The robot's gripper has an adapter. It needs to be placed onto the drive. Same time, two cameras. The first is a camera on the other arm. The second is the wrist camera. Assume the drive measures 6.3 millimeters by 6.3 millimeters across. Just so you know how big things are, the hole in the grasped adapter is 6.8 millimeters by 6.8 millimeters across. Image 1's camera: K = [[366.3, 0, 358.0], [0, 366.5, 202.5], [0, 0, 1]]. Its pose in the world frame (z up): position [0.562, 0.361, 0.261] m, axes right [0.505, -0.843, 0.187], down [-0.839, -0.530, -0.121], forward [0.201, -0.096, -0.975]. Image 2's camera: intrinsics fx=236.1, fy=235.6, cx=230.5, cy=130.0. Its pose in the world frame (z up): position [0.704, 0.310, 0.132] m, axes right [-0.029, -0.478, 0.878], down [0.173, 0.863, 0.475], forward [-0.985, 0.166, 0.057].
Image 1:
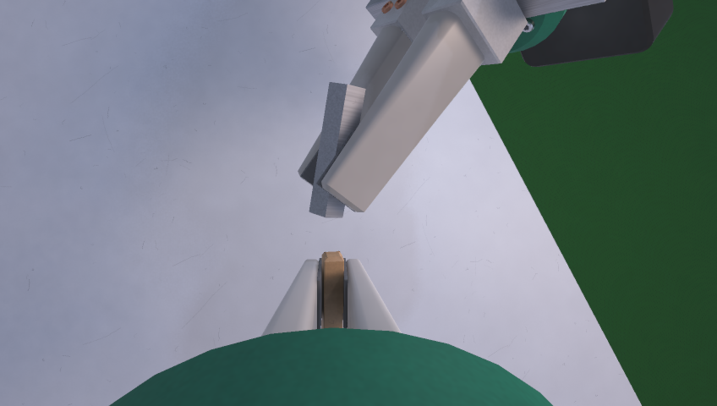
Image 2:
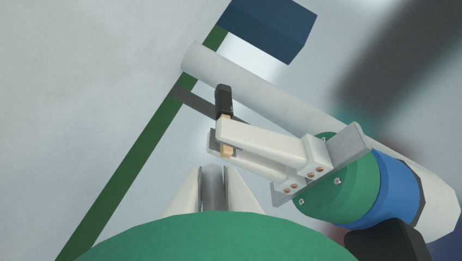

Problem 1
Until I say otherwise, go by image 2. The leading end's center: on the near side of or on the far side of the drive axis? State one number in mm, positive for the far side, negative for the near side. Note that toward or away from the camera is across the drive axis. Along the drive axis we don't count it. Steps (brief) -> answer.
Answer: Image 2: leading end at [211, 170], drive at [226, 156]
Image 1: leading end at [326, 212], drive at [332, 254]
Let g be the gap along the axis, d the offset away from image 2's camera, and s the offset to the right in image 2
s ≈ -9.0 mm
In image 2 it looks 7.3 mm out along the axis: 0.82 g + 0.57 d + 0.02 s = 7.3
In image 1 it looks -2.3 mm across the axis (right is positive): -0.88 d + 0.48 s = -2.3
Solving: g = 10.7 mm, d = -2.3 mm
Answer: -2.3
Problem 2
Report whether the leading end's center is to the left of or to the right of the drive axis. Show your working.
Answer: Leading end at [211, 170], drive at [226, 156]
Gap along the axis ≈ 10.8 mm
Pushed straight on, it lands at [211, 154]
Its miss has a component of 15.1 px left
Scale that way ≈ 1.68 px/mm
Offset = 15.1 / 1.68 = 9.0 mm
Answer: Left
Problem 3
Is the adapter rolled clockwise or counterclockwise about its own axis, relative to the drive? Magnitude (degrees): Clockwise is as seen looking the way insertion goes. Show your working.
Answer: Across its leading end, its midline runs from [201, 170] to [221, 169]
Matched to the drive, that would run from [202, 168] to [221, 171]
So it's rolled about 18° counterclockwise
Answer: 18° counterclockwise
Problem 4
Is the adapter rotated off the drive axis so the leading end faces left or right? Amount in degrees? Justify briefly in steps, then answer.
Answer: Leading end at [211, 170]
20 mm back along its center line: [213, 201]
If it were straight, that would be at [212, 204]
The difference has a component of 1.8 px right
At about 2.01 px/mm, that's 1.8 / 2.01 = 0.9 mm
Its rear end leans asin(0.9 / 20) = 3° that way, so its leading end points left
Answer: 3° left
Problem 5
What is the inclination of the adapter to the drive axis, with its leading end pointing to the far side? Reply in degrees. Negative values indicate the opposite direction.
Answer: 8
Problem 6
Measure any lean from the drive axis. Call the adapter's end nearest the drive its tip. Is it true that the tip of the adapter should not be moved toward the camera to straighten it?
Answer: No
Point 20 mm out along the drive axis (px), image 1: [333, 192]
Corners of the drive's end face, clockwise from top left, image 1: [323, 251], [339, 250], [342, 256], [325, 257]
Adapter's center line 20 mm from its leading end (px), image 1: [336, 153]
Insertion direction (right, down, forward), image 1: [-0.03, 0.97, 0.26]
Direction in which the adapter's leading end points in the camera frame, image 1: [-0.18, 0.96, 0.21]
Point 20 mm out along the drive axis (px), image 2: [228, 186]
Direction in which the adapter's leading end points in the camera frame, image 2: [-0.11, -0.64, 0.76]
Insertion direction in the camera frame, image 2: [-0.06, -0.75, 0.66]
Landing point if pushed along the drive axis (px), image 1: [326, 243]
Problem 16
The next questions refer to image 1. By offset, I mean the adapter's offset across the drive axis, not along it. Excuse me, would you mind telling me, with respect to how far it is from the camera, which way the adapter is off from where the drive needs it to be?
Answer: Too far from the camera
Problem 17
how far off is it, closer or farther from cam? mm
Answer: farther, 9.0 mm
